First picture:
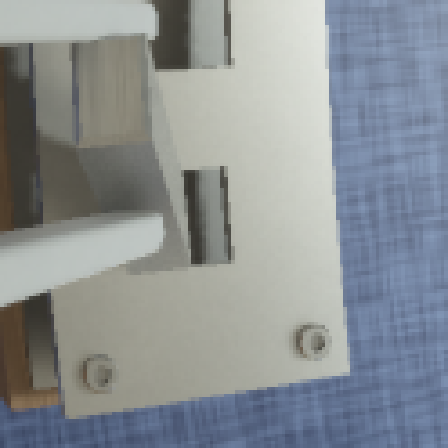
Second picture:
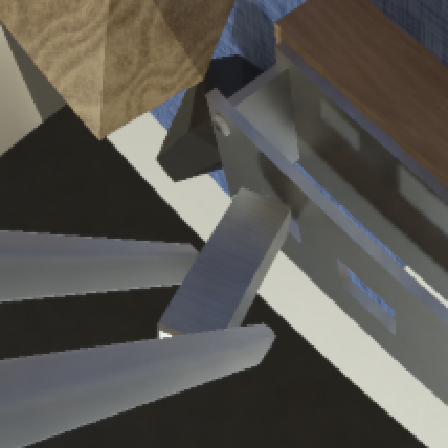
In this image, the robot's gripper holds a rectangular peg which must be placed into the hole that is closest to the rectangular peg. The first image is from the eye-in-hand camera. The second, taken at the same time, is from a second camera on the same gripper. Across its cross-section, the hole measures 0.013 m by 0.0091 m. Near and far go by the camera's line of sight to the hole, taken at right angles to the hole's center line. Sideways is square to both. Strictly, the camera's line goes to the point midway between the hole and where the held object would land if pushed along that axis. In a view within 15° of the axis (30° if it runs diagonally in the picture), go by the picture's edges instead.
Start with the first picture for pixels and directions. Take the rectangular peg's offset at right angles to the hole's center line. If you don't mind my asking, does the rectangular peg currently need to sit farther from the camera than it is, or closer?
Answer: farther
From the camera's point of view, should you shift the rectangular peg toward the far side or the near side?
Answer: The far side
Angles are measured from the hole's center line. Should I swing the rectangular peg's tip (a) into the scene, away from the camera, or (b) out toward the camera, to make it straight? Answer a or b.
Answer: b
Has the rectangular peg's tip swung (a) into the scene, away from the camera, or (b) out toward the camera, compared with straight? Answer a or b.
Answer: a
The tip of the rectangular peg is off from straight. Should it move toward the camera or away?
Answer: toward
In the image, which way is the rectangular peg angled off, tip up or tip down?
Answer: Tip down
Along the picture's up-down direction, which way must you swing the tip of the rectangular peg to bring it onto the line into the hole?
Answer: Upward
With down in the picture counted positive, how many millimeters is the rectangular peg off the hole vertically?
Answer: 3.1 mm
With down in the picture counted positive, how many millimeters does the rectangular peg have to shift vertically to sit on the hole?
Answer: -3.1 mm
